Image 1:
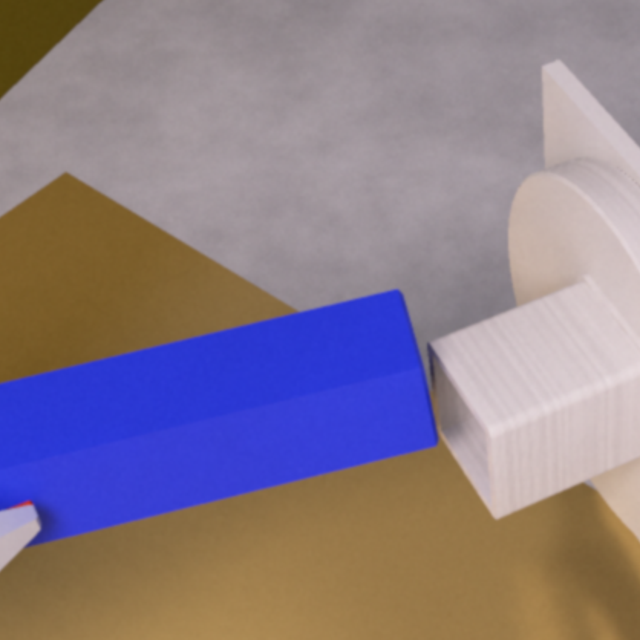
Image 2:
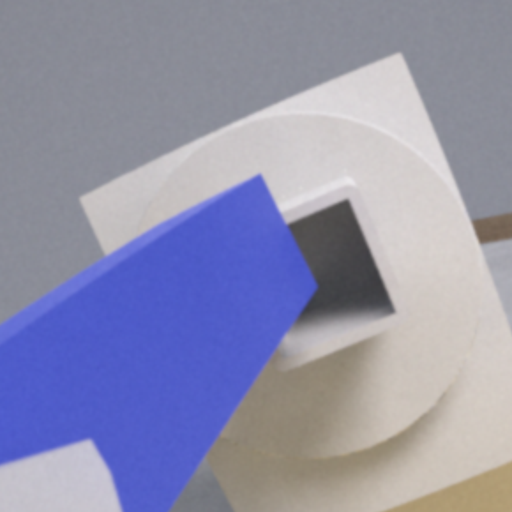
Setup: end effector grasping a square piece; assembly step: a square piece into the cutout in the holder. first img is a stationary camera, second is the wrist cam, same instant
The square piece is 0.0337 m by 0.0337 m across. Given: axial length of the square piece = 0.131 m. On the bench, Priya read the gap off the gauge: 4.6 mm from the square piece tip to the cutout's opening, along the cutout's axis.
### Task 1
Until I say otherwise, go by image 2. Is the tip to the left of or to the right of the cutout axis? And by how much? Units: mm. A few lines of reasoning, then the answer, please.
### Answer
Tip at [237, 253], cutout at [314, 280]
Gap along the axis ≈ 4.6 mm
Pushed straight in, it lands at [239, 250]
Its miss has a component of 75.0 px to the left
Scale that way ≈ 3.59 px/mm
Offset = 75.0 / 3.59 = 20.9 mm
Answer: left, 20.9 mm
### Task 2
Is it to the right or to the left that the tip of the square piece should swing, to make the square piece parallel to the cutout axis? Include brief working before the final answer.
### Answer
Tip at [237, 253]
50 mm back along its center line: [161, 321]
If it were straight, that would be at [205, 289]
The difference has a component of 46.5 px to the left
At about 4.7 px/mm, that's 46.5 / 4.7 = 9.9 mm
Its back end leans asin(9.9 / 50) = 11° that way, so its tip points to the right
Answer: left
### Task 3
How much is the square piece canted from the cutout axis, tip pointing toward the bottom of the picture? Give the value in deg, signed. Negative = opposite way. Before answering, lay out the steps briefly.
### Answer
Tip at [237, 253]
50 mm back along its center line: [161, 321]
If it were straight, that would be at [205, 289]
The difference has a component of 33.8 px toward the bottom of the picture
At about 4.72 px/mm, that's 33.8 / 4.72 = 7.2 mm
Its back end leans asin(7.2 / 50) = 8° that way, so its tip points toward the top of the picture
Answer: -8
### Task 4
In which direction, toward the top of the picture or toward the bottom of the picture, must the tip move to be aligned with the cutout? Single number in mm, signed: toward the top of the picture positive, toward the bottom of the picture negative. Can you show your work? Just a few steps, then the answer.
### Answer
Tip at [237, 253], cutout at [314, 280]
Gap along the axis ≈ 4.6 mm
Pushed straight in, it lands at [239, 250]
Its miss has a component of 29.7 px toward the top of the picture
Scale that way ≈ 3.54 px/mm
Offset = 29.7 / 3.54 = 8.4 mm
Answer: -8.4
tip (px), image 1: [421, 366]
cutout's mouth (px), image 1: [462, 431]
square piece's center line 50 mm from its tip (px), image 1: [255, 407]
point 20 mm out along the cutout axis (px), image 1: [401, 457]
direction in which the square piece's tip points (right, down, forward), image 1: [0.97, -0.24, 0.08]
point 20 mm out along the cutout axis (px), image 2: [312, 295]
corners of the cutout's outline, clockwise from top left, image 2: [232, 247], [348, 197], [396, 312], [283, 359]
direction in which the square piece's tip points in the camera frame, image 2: [0.22, -0.39, 0.89]
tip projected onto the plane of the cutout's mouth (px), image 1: [435, 361]
